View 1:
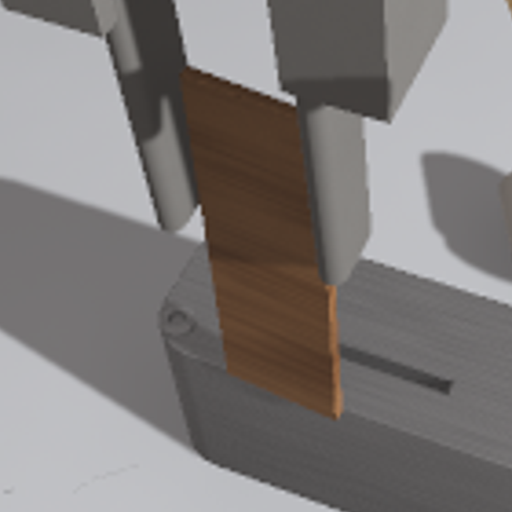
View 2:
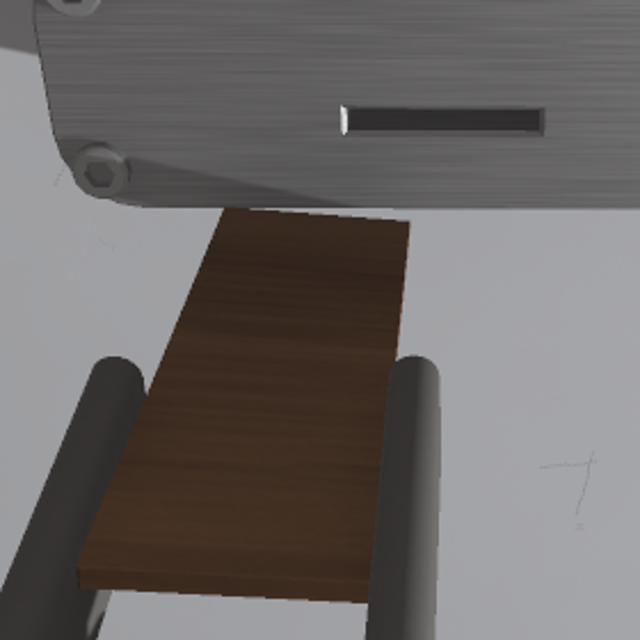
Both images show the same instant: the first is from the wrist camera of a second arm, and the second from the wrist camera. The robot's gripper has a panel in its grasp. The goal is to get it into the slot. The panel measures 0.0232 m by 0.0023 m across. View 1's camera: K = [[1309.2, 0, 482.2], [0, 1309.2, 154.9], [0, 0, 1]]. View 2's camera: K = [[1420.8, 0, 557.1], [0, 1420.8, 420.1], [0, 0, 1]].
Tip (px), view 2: [318, 221]
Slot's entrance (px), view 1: [391, 366]
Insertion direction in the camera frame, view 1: [-0.03, 0.66, 0.75]
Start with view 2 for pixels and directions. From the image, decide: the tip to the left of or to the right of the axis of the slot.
Left
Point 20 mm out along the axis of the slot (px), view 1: [389, 306]
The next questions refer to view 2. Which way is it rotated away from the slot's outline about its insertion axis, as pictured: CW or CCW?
CW
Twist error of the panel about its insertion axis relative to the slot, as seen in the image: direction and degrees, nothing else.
clockwise 4.7°
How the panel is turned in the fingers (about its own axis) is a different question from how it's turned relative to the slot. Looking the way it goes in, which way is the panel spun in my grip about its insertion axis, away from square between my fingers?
Clockwise
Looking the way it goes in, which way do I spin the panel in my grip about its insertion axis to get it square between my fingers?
Counterclockwise
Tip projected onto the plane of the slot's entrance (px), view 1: [284, 395]
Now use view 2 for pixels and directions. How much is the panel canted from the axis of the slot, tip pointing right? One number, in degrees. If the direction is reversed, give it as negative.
0.5
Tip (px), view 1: [284, 392]
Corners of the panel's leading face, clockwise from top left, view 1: [234, 364], [342, 411], [336, 421], [227, 373]
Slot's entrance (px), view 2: [443, 121]
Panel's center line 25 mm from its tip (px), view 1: [275, 311]
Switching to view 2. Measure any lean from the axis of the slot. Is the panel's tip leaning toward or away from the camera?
It's leaning away from the camera.
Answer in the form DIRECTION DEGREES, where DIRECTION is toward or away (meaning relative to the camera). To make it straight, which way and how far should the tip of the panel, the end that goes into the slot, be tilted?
toward 2.7
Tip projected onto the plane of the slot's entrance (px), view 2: [318, 219]
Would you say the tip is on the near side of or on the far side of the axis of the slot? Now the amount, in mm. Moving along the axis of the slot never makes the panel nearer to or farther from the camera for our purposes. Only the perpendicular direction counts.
Far side, 15.6 mm
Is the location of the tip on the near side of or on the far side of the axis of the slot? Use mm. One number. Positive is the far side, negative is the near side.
15.6
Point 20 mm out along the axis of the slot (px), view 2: [440, 187]
